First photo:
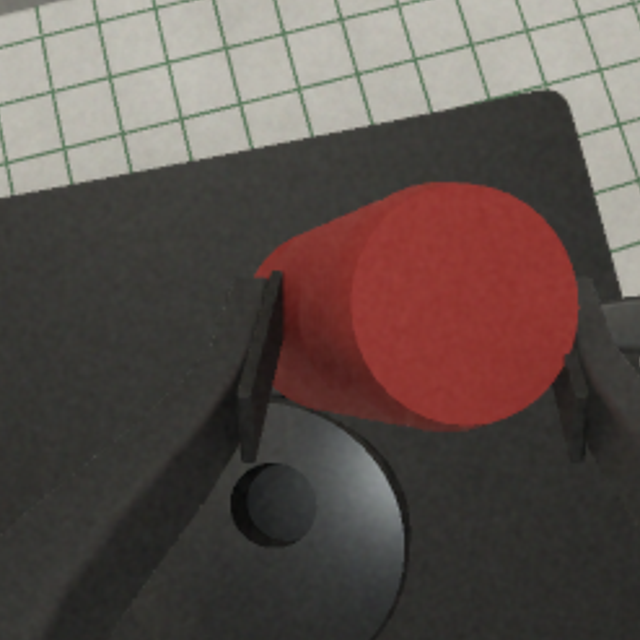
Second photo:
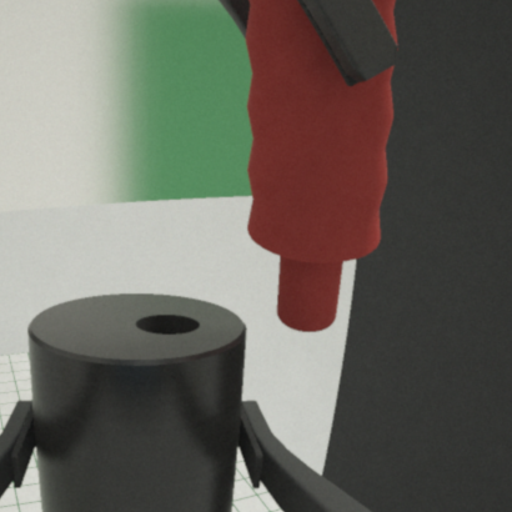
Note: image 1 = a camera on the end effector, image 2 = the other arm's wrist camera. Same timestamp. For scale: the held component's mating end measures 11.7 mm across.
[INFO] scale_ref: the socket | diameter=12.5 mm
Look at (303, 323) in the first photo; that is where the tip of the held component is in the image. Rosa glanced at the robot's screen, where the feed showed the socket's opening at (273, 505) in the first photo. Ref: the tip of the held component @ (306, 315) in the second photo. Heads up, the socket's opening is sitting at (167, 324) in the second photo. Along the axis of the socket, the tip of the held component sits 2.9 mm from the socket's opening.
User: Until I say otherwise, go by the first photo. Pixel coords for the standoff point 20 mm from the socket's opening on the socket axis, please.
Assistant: (255, 510)
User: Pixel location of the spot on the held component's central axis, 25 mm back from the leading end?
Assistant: (347, 318)
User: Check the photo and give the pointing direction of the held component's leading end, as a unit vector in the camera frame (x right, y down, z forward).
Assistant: [-0.32, 0.25, 0.91]
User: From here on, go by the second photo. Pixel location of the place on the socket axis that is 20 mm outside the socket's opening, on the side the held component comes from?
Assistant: (169, 221)
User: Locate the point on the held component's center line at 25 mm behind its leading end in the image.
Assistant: (316, 194)
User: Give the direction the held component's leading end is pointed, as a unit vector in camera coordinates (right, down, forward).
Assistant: [0.08, 0.84, 0.54]
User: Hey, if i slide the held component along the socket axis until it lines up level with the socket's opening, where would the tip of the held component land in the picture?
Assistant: (304, 329)
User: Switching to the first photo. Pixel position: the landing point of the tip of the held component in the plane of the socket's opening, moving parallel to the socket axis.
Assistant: (305, 325)
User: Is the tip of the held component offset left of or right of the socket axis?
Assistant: Right
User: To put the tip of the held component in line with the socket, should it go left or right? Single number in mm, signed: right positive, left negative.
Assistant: -4
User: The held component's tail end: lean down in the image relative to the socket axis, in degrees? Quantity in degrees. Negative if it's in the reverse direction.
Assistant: 5
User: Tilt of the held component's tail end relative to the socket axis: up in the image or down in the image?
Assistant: Down
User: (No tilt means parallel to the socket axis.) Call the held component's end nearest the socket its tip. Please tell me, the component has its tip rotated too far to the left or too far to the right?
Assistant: Too far to the left.
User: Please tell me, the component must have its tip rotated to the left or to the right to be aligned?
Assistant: To the right.
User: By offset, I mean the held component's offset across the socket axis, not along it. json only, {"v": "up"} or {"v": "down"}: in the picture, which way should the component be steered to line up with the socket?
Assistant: {"v": "down"}
